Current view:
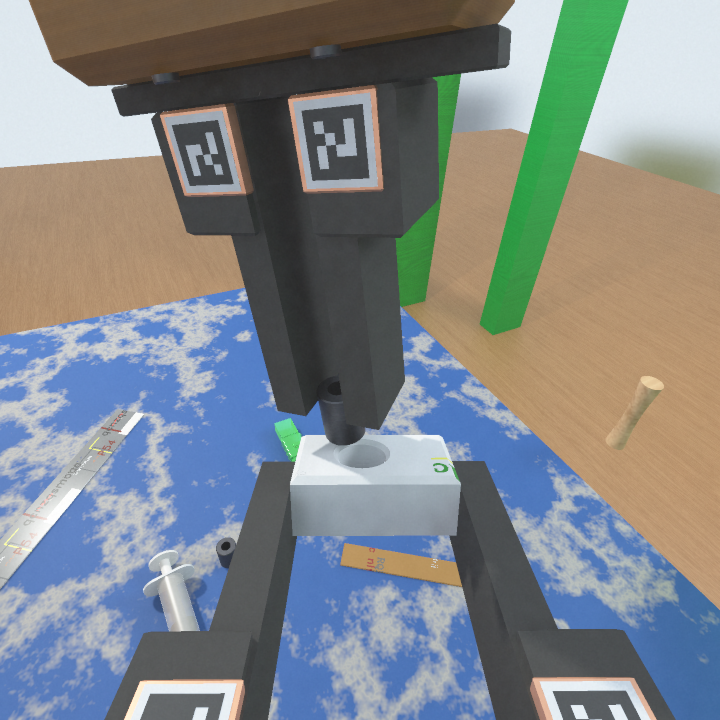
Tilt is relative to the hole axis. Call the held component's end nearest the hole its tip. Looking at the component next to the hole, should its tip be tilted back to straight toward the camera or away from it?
Its tip should be tilted back toward the camera.
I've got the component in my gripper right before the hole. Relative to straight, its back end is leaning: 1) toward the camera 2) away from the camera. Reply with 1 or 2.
1
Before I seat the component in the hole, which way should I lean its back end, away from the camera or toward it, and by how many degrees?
Away from the camera, by 18 degrees.
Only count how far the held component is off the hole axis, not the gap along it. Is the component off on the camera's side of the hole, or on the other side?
the other side
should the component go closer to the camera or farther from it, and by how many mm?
closer to the camera, 9 mm
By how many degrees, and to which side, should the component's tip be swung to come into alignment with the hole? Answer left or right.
6 degrees, left
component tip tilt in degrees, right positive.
6
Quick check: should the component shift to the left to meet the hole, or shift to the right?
It should shift to the right.
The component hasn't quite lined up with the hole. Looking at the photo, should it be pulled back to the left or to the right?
It should be pulled back to the right.
